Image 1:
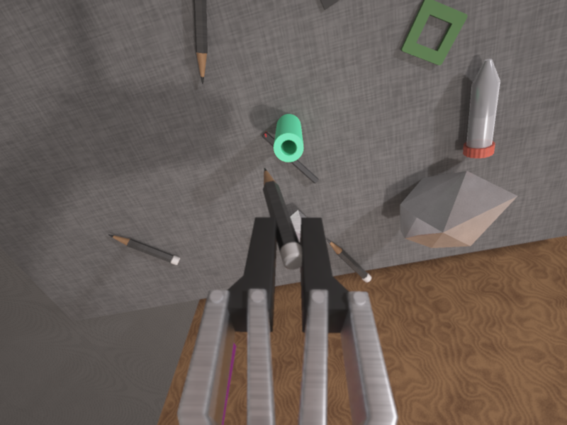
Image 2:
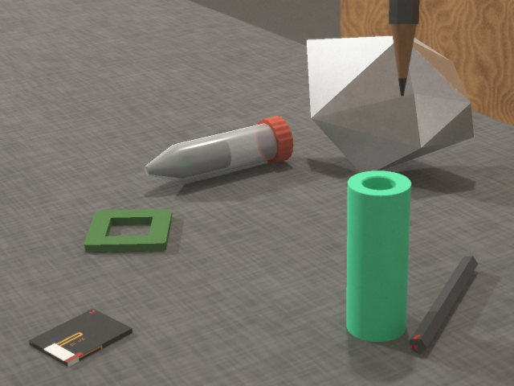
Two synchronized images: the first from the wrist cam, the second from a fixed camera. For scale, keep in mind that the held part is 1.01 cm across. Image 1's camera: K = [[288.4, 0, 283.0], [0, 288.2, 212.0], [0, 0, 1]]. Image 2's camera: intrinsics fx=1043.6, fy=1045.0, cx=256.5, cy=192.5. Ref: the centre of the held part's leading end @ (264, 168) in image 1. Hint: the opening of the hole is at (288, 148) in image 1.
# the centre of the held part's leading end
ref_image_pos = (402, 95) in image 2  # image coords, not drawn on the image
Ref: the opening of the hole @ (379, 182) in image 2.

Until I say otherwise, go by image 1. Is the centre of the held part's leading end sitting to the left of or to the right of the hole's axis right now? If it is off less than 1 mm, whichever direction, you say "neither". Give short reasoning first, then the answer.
Leading end at (264, 168), hole at (288, 148)
Gap along the axis ≈ 38.4 mm
Pushed straight in, it lands at (268, 148)
Its miss has a component of 20.1 px left
Scale that way ≈ 1.28 px/mm
Offset = 20.1 / 1.28 = 15.7 mm
So: left

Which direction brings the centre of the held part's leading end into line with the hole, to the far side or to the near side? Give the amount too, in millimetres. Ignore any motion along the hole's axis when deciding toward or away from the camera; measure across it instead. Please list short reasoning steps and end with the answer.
Image 1: leading end at (264, 168), hole at (288, 148)
Image 2: leading end at (402, 95), hole at (379, 182)
Let g be the gap along the axis, d the offset away from image 1's camera, and s the offset to the right in image 1
s ≈ -15.7 mm
In image 1 it looks 13.4 mm out along the axis: 0.33 g + 0.94 d + 0.1 s = 13.4
In image 2 it looks 29.7 mm out along the axis: 0.92 g + 0.12 d + 0.37 s = 29.7
Solving: g = 38.3 mm, d = 2.5 mm
So: near side, 2.5 mm

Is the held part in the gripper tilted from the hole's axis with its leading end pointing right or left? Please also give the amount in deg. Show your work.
Leading end at (264, 168)
50 mm back along its center line: (278, 212)
If it were straight, that would be at (257, 206)
The difference has a component of 21.7 px right
At about 1.9 px/mm, that's 21.7 / 1.9 = 11.4 mm
Its rear end leans asin(11.4 / 50) = 13° that way, so its leading end points left
So: left, 13 deg

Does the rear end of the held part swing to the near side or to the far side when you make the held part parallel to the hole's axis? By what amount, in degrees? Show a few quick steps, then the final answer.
Leading end at (264, 168)
50 mm back along its center line: (278, 212)
If it were straight, that would be at (257, 206)
The difference has a component of 5.7 px to the far side
At about 1.61 px/mm, that's 5.7 / 1.61 = 3.5 mm
Its rear end leans asin(3.5 / 50) = 4° that way, so its leading end points to the near side
So: near side, 4 deg
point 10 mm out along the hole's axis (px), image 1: (288, 152)
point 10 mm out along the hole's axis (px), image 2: (379, 157)
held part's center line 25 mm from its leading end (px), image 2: (403, 21)
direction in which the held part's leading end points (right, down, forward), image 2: [0.00, 0.99, 0.17]
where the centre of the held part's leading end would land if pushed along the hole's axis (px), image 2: (399, 198)
